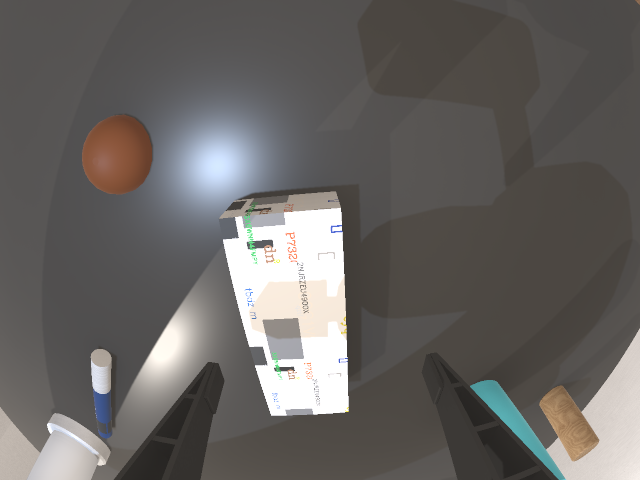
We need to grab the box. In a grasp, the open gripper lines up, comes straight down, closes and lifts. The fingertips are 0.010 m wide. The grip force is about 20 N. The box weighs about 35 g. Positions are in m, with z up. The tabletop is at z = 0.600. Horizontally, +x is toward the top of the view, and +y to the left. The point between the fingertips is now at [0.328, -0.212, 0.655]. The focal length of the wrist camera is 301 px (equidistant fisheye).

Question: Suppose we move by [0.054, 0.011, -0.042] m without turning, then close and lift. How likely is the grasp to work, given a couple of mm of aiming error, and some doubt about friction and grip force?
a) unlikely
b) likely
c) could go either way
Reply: c

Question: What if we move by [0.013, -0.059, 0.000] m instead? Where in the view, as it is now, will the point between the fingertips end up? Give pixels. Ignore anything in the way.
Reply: [481, 334]

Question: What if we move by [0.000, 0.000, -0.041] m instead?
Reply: [320, 306]

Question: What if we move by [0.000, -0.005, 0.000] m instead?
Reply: [336, 372]

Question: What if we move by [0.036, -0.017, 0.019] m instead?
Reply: [396, 330]
